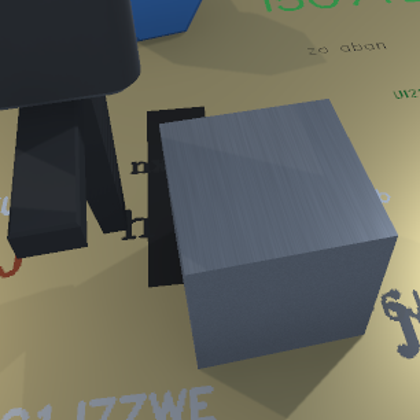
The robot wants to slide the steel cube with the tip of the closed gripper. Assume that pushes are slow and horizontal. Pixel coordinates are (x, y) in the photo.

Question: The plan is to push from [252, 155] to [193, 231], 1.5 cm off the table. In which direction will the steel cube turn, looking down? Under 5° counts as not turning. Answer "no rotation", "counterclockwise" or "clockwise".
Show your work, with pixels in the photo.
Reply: In the photo, it goes mostly down.
The center of mass is at [264, 232]. Projected to the push's height, it's at [263, 254].
The push's line passes left of the center of mass.
Pushing down, left of the center of mass, turns it counterclockwise.
Answer: counterclockwise
